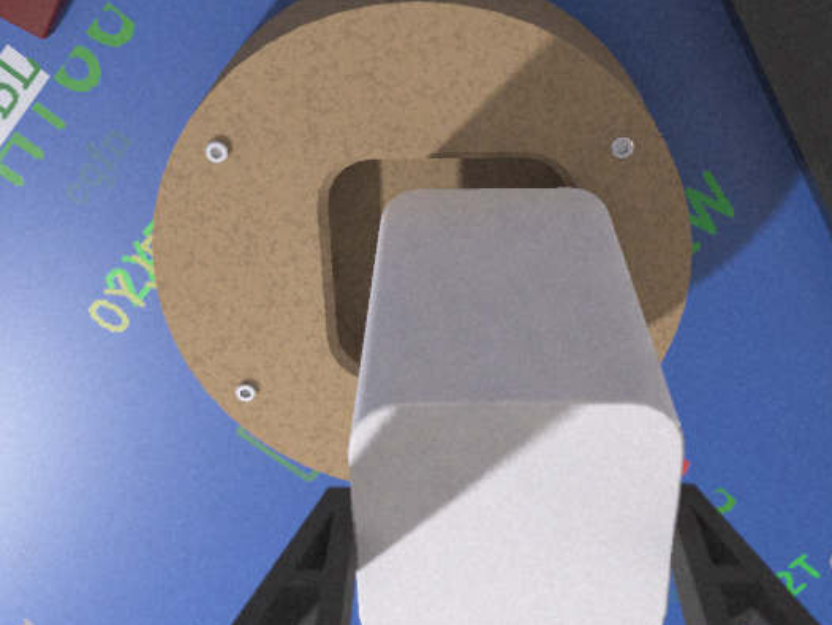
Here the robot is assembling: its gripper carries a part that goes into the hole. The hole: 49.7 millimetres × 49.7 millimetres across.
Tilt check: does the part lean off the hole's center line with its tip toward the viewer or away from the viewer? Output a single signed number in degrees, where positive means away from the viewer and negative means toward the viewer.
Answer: 0
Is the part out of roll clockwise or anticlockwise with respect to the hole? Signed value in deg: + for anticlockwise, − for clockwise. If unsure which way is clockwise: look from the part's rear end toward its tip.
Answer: 0
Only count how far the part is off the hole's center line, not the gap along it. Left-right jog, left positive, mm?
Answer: 9 mm
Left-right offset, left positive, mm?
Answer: -9 mm
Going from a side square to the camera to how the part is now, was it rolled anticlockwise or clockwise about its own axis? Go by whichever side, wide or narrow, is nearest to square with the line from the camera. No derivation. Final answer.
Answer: clockwise
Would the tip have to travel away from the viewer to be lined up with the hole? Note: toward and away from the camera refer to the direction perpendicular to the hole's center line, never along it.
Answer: no
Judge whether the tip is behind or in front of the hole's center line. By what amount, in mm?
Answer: behind, 3 mm
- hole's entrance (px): (449, 273)
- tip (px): (494, 292)
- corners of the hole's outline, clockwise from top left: (323, 163), (571, 160), (562, 373), (338, 375)
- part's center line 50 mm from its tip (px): (505, 425)
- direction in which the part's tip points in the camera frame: [-0.01, -0.48, 0.88]
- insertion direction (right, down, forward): [-0.01, -0.48, 0.88]
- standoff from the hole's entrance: 3 mm
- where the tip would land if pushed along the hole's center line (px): (493, 285)
